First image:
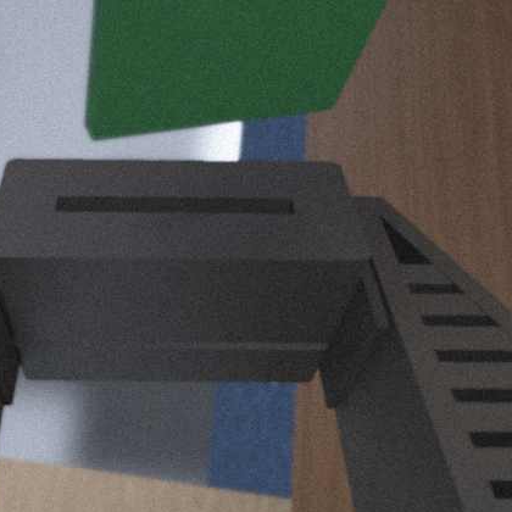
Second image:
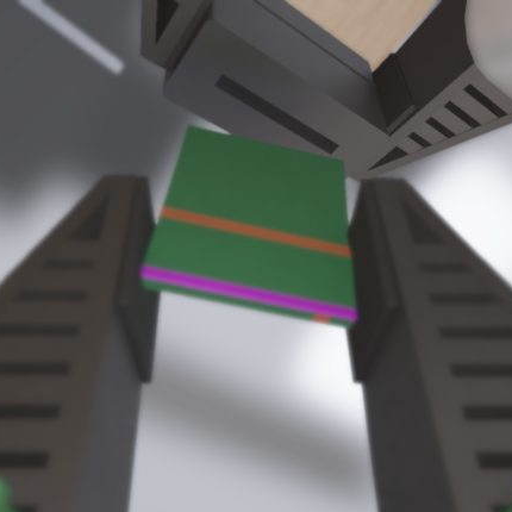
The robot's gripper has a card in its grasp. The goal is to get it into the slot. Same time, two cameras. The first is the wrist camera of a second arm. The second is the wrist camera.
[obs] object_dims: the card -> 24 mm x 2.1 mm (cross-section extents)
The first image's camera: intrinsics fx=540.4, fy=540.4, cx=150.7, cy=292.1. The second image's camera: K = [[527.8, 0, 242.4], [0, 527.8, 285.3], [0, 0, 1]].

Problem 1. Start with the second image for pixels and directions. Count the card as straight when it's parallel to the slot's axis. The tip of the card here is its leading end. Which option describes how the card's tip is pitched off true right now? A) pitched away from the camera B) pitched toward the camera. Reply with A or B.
A

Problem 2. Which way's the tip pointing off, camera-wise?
Away from the camera.

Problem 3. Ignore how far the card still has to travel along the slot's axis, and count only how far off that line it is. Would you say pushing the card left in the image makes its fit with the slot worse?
Yes

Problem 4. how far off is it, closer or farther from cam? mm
closer, 2 mm

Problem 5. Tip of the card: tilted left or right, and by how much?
Right by 4.6°

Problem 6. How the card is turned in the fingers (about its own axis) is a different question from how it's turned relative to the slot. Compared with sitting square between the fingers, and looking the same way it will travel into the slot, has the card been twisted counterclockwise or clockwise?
clockwise

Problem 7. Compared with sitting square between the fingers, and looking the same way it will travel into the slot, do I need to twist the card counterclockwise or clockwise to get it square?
counterclockwise

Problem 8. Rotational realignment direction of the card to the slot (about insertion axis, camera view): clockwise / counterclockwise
clockwise

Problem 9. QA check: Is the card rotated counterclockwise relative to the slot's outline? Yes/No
Yes

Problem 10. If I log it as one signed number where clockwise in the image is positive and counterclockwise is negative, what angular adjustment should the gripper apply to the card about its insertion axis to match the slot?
23.2°
